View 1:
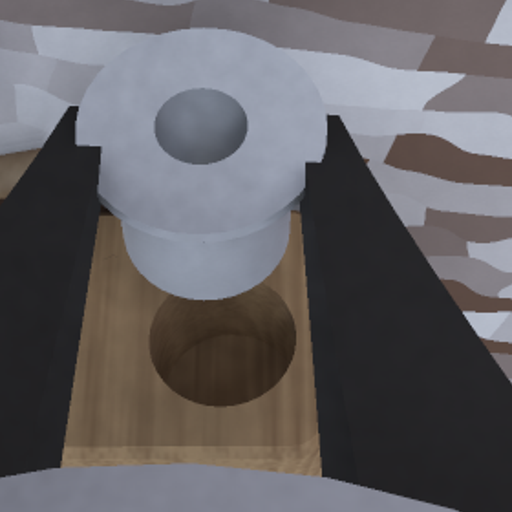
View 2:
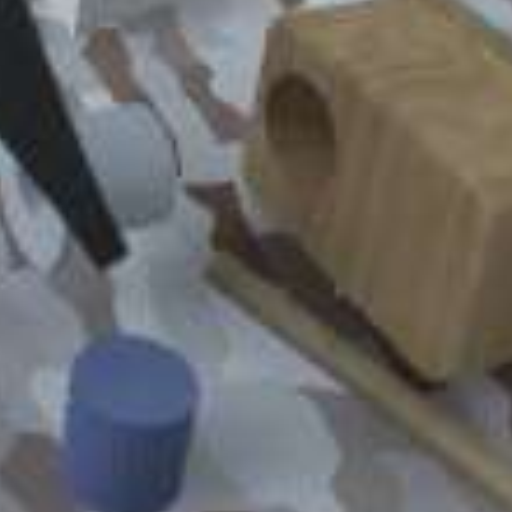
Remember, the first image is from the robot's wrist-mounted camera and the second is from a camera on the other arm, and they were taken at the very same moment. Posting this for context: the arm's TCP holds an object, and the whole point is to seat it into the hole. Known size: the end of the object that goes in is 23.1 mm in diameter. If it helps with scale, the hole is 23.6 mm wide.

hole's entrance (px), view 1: [222, 337]
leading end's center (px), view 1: [206, 226]
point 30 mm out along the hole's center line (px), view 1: [208, 243]
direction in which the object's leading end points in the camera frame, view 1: [0.03, 0.56, 0.82]
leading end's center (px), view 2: [146, 163]
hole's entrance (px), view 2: [299, 131]
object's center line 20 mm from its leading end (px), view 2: [49, 180]
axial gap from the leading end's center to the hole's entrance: 34.6 mm
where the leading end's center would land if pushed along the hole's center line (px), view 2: [299, 131]
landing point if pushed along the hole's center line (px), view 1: [223, 337]
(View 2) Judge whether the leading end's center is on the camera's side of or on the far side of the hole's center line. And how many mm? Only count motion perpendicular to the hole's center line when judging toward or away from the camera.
far side, 0.1 mm
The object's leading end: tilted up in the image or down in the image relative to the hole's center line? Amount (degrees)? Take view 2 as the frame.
down, 2°
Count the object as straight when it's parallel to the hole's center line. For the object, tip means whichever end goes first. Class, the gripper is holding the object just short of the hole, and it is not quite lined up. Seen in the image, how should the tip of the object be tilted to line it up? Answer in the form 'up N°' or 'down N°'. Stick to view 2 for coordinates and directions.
up 2°
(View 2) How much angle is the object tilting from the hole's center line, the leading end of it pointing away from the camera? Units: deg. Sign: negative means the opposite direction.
-2
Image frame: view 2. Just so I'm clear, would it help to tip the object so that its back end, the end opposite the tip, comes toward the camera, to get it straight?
Yes
